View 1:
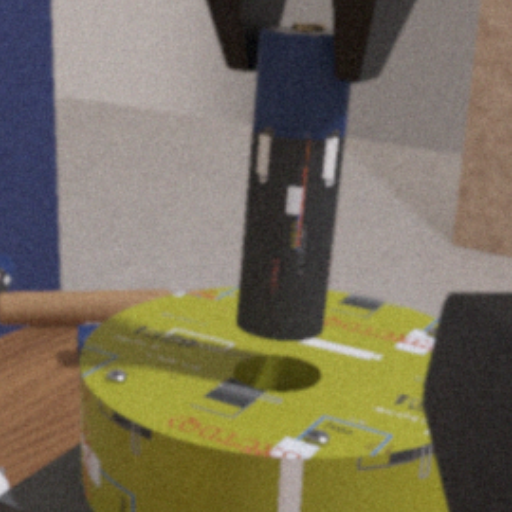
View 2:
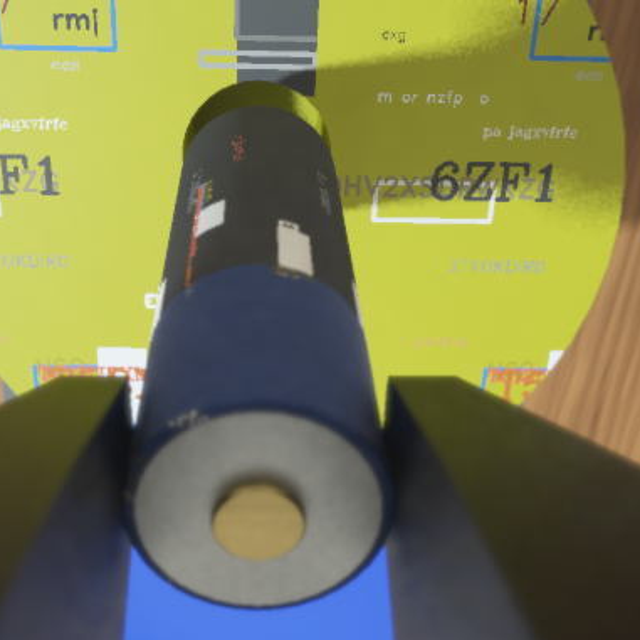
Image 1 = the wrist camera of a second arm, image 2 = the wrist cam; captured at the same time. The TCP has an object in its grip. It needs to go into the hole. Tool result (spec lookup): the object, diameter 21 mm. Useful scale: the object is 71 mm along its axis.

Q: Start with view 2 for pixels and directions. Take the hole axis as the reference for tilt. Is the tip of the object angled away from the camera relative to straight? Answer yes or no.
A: no
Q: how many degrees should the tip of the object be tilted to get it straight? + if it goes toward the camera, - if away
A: -3°
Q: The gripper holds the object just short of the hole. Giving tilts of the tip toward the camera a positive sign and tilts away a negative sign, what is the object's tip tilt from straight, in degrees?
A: +3°
